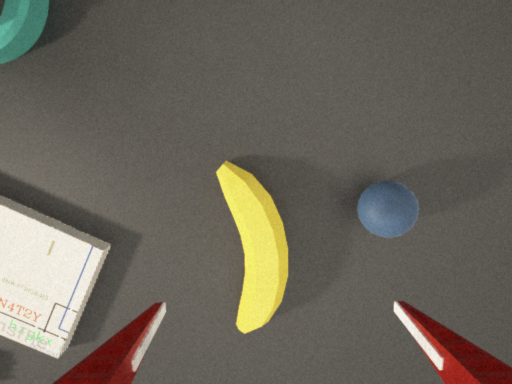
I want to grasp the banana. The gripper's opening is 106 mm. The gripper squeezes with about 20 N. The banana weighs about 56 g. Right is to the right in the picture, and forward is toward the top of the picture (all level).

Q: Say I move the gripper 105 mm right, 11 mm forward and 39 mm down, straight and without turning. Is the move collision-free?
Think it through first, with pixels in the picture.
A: Path of the gripper's tip: (279, 306) to (456, 253)
Height above the table: 88 mm to 49 mm
Nothing is in the way.
Answer: Yes

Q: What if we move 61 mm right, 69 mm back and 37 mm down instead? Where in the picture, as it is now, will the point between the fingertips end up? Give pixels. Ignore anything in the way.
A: (373, 378)

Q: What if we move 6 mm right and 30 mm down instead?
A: (286, 278)
